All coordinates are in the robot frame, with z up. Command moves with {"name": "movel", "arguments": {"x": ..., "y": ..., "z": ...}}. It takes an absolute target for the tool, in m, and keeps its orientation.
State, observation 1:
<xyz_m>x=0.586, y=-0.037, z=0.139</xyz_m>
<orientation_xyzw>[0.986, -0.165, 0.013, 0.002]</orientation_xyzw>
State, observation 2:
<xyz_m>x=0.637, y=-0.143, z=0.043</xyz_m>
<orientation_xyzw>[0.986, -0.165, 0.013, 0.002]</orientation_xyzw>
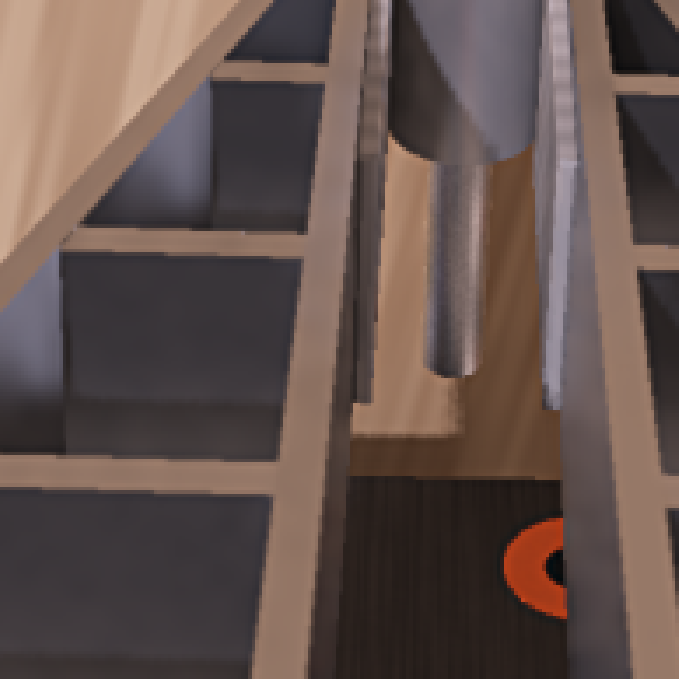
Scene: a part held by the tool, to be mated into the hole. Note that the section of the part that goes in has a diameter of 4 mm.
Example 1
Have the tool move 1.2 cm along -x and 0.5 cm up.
{"name": "movel", "arguments": {"x": 0.625, "y": -0.143, "z": 0.048}}
